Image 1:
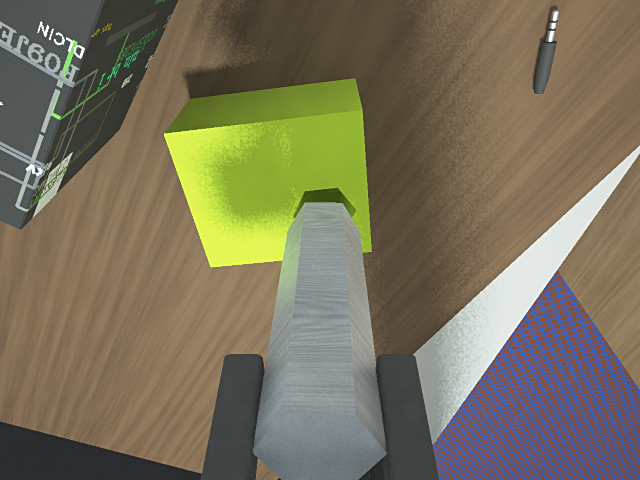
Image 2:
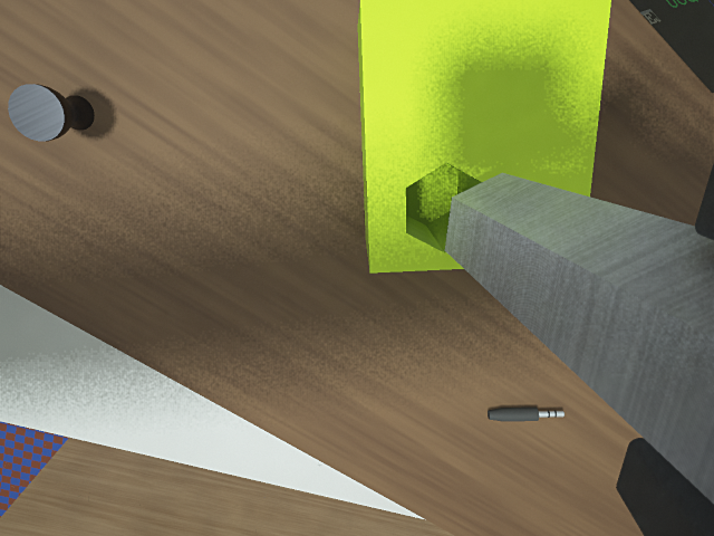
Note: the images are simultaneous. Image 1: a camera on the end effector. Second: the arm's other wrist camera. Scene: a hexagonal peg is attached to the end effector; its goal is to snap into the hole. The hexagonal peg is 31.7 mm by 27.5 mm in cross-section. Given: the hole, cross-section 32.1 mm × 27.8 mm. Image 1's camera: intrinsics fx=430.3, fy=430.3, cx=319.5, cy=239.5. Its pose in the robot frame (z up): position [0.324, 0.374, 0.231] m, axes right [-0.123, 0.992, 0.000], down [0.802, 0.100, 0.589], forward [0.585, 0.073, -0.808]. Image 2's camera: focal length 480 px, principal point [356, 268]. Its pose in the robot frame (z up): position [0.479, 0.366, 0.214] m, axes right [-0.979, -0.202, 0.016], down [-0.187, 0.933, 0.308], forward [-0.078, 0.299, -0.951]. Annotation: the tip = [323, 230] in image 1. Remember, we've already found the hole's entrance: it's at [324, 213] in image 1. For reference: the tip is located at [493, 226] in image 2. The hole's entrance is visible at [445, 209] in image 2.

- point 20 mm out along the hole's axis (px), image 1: [324, 236]
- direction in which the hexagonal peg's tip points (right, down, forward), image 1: [0.02, -0.52, 0.86]
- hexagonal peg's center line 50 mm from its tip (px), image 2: [588, 281]
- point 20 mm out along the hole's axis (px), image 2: [457, 221]
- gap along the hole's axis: 27.8 mm
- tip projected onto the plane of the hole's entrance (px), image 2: [470, 208]
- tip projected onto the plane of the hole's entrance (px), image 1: [323, 198]
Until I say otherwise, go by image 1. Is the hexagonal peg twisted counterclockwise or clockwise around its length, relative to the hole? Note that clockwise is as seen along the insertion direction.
clockwise
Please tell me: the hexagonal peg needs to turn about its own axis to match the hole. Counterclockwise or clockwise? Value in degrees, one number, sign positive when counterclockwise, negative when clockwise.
7
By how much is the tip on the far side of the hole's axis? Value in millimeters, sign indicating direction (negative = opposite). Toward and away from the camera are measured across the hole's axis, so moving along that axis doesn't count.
-8.8
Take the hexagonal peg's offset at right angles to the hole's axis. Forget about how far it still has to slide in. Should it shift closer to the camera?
No
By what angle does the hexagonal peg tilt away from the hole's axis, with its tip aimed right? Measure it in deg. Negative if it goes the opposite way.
1
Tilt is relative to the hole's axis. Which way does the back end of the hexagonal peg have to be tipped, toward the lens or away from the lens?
Away from the lens
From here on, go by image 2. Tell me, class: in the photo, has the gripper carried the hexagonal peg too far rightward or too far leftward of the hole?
It has carried it too far rightward.
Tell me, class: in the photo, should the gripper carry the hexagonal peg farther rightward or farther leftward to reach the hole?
It should carry it farther leftward.
